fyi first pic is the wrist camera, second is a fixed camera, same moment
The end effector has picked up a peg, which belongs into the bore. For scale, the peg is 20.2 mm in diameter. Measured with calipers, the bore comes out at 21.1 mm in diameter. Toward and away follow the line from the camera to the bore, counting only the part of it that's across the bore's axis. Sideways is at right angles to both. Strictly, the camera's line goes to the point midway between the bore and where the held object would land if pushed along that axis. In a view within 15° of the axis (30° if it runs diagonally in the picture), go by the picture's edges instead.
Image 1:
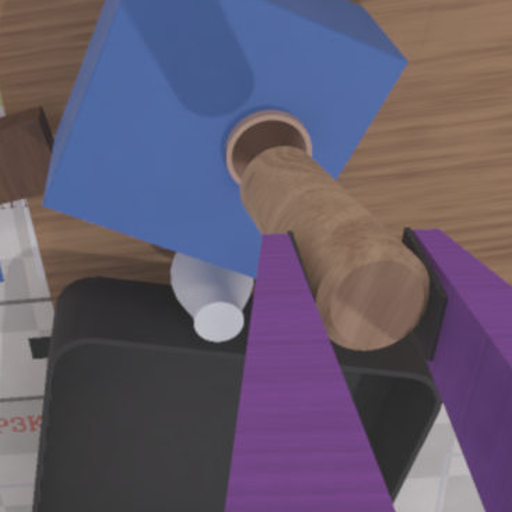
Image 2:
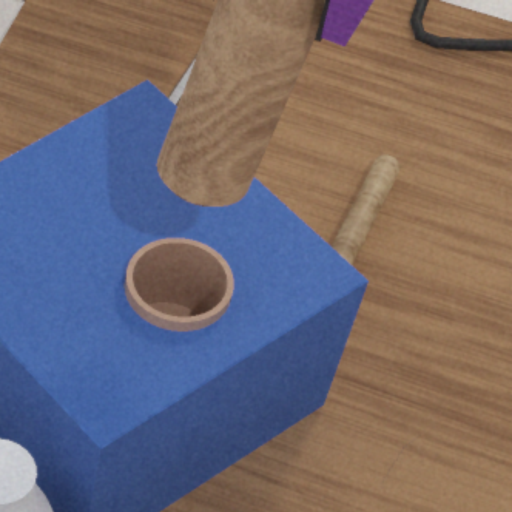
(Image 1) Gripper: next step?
Swing the peg's tail end 8° to the left and 8° further from the camera, pivoting on its tip. Shift the peg 5.6 mm further from the camera. Then slide it straight in.
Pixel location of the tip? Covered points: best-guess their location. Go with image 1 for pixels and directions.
(278, 184)
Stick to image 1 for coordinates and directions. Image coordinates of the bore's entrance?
(269, 155)
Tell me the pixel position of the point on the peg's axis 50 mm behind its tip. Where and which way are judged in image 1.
(343, 262)
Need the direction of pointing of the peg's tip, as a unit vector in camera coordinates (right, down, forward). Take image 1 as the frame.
[-0.08, -0.41, 0.91]
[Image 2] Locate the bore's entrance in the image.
(179, 279)
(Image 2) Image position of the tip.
(200, 180)
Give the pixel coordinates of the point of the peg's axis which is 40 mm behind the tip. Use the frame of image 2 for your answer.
(261, 30)
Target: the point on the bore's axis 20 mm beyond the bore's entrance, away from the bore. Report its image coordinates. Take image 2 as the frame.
(192, 221)
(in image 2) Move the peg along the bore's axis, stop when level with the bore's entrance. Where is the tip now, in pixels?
(182, 260)
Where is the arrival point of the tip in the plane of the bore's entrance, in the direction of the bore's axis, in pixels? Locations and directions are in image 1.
(263, 137)
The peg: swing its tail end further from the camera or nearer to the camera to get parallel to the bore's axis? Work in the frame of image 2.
nearer
